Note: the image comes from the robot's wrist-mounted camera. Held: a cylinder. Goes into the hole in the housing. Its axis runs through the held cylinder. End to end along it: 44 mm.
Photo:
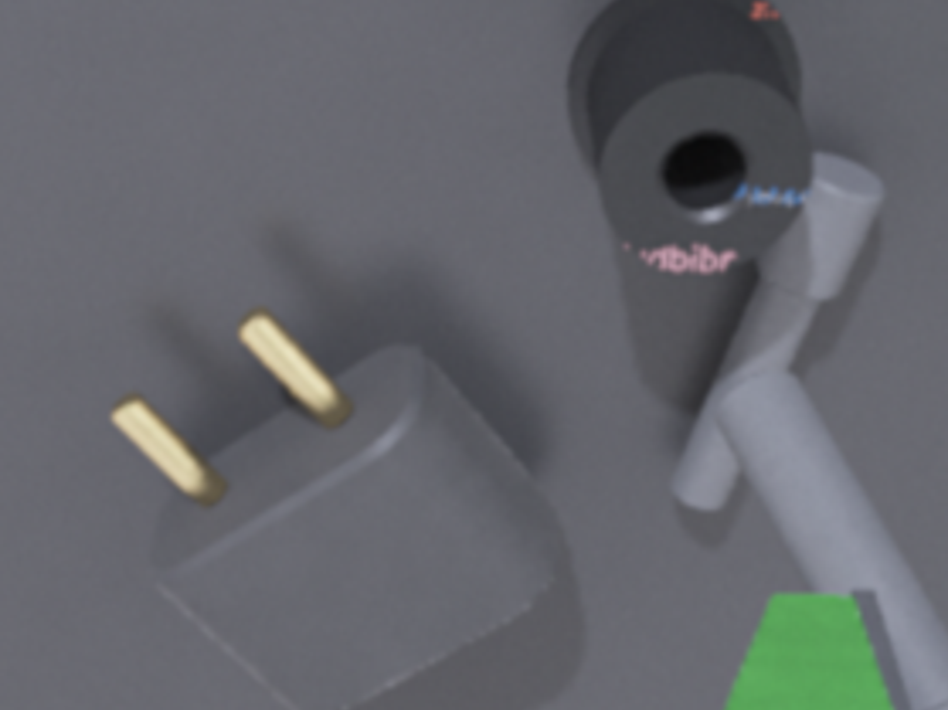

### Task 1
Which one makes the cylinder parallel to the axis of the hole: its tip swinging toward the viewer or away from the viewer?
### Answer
Away
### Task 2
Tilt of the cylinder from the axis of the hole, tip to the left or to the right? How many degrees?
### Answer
Left, 12°
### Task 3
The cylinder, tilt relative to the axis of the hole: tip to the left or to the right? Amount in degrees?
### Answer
Left, 12°
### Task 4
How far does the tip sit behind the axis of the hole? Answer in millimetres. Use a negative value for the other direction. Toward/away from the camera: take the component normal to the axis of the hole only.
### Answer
0.1
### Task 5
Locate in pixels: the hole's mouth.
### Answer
(705, 176)
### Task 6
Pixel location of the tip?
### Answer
(754, 398)
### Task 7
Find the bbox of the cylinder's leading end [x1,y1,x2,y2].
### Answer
[719, 371, 789, 423]
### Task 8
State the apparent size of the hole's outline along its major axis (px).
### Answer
86 px
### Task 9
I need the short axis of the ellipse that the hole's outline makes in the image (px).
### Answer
76 px
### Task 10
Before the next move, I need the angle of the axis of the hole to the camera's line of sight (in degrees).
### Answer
26°
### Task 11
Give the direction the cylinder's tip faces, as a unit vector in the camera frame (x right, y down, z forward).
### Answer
[-0.31, -0.77, 0.55]
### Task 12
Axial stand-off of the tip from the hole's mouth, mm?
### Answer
39.1 mm
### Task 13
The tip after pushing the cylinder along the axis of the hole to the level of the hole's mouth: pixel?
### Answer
(698, 179)
